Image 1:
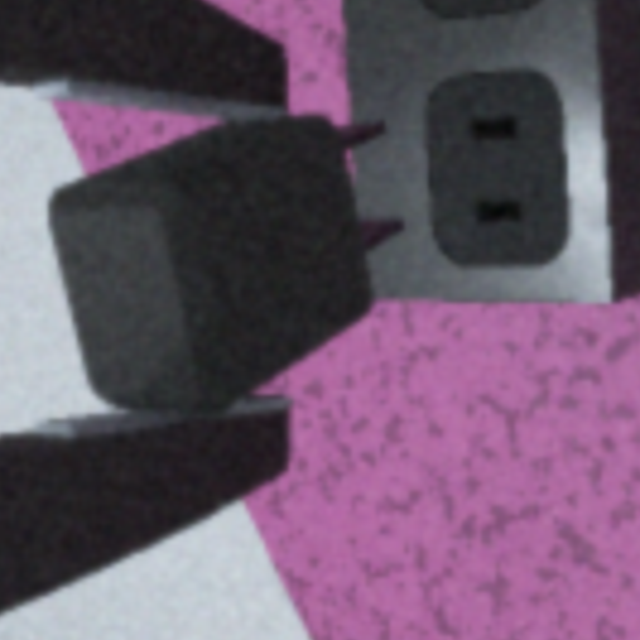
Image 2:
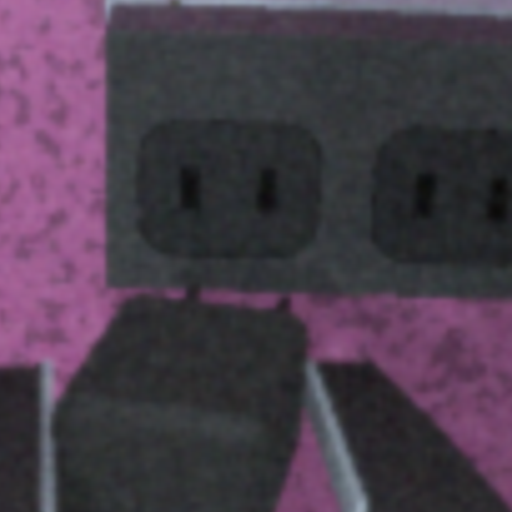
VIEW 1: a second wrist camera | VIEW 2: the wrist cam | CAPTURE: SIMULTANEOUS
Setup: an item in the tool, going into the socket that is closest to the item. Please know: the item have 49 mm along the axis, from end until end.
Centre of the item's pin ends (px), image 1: (375, 176)
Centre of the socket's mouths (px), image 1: (496, 169)
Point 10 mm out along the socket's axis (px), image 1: (464, 172)
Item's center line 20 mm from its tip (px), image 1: (287, 221)
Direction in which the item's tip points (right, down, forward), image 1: [0.58, -0.33, 0.75]
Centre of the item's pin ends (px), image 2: (240, 309)
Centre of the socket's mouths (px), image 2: (229, 190)
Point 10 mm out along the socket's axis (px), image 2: (230, 211)
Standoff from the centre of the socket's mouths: 39 mm
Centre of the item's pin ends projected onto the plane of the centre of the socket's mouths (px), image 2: (233, 210)
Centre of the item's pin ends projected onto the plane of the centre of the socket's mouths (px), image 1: (516, 163)

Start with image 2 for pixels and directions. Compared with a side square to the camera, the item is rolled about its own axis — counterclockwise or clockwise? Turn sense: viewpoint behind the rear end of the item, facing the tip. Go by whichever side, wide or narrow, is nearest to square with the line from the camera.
Counterclockwise

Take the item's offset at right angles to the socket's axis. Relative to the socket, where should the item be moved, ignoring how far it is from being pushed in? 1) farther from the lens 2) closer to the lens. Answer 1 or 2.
2

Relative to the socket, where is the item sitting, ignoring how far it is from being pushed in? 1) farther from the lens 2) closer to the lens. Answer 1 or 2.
1

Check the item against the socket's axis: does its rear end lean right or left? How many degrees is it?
12° left

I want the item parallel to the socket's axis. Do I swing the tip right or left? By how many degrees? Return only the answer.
12° left

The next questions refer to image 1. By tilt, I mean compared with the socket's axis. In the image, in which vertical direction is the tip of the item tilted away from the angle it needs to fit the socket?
Up

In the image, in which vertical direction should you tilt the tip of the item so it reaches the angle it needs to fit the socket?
Down
